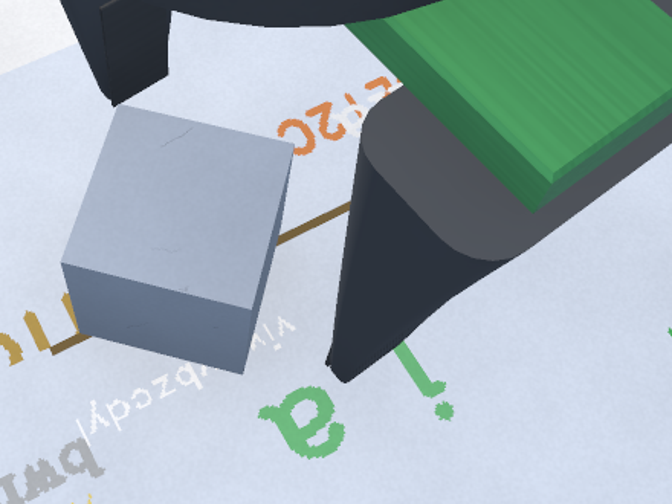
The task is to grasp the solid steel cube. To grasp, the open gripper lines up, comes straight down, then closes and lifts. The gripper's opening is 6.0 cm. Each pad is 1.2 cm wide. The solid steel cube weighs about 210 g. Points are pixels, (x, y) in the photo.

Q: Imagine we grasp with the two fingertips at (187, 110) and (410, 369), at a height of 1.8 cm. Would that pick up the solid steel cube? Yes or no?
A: No
